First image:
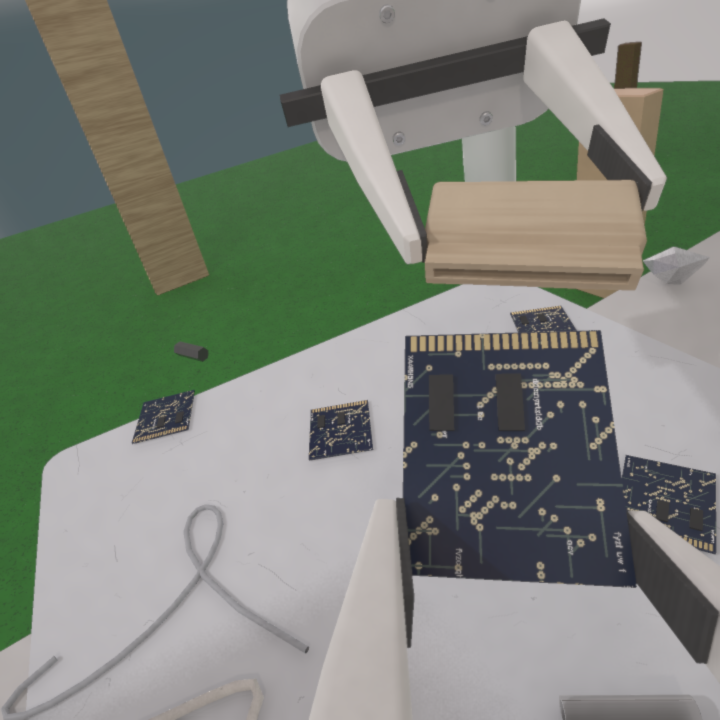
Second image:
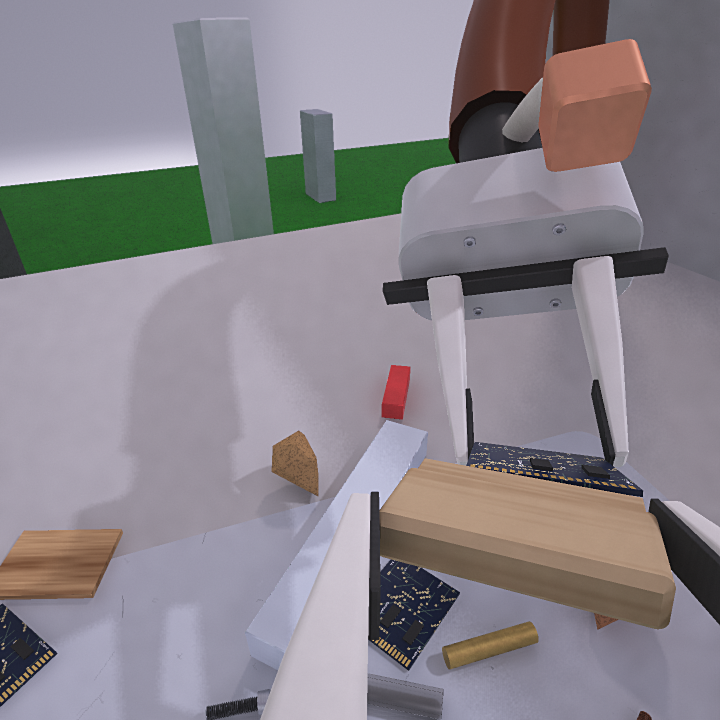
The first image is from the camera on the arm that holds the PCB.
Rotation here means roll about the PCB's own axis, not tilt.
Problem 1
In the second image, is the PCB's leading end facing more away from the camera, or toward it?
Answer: Toward

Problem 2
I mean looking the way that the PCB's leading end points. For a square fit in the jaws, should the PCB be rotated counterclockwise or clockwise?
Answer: Clockwise

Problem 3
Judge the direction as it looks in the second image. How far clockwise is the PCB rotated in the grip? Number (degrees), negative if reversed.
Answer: 10
